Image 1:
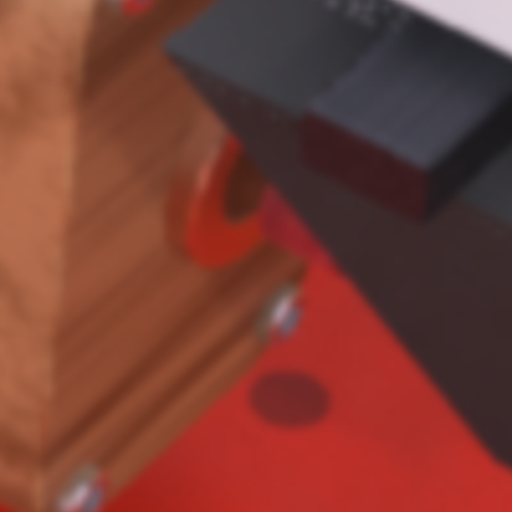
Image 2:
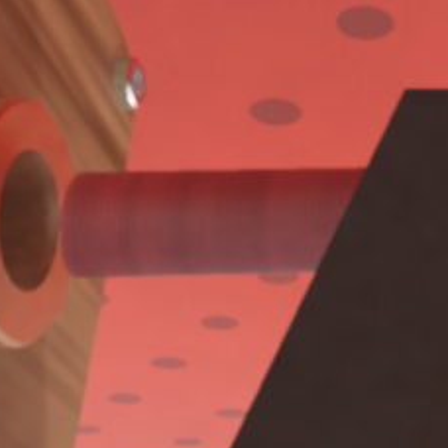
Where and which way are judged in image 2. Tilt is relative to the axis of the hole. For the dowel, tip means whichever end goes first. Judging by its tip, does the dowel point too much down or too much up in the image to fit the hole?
up
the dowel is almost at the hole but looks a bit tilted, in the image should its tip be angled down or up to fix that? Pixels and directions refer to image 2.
its tip should be angled down.
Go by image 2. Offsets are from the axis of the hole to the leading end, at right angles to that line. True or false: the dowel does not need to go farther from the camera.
True
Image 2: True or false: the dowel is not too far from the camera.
False
